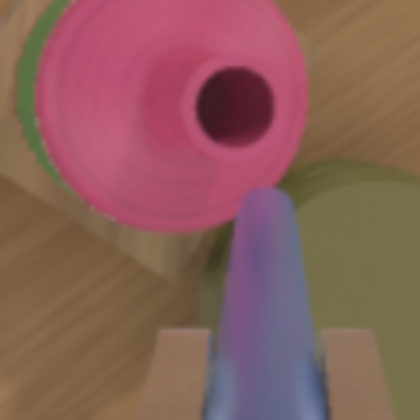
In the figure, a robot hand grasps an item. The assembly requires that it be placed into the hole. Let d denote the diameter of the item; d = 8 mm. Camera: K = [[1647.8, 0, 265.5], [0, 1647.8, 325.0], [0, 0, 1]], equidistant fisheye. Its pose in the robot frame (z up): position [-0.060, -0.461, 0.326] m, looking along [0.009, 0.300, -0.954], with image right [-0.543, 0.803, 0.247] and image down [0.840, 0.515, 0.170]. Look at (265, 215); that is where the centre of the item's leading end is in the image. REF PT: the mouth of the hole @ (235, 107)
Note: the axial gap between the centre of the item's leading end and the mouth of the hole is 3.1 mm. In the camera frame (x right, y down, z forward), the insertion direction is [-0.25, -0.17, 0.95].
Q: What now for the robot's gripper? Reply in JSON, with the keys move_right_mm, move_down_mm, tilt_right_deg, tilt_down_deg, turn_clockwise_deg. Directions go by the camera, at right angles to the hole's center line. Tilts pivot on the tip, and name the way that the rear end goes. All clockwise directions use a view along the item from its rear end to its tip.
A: {"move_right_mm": -3.6, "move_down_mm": -14.9, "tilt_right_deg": 14, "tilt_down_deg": 0, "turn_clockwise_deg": 0}
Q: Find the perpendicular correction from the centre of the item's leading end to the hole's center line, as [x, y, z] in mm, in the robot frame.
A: [-10.3, -11.3, 0.0]
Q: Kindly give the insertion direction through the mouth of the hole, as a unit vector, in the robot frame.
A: [0.00, 0.00, -1.00]
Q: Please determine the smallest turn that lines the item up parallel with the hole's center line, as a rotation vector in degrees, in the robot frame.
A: [-12, -8, 0]
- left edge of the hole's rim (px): (195, 107)
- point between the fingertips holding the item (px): (266, 376)
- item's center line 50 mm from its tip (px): (265, 267)
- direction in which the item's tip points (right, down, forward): [0.00, -0.18, 0.98]
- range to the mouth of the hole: 22.9 cm
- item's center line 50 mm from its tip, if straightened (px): (378, 263)
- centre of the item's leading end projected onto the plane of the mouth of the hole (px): (260, 212)
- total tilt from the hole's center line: 14 degrees
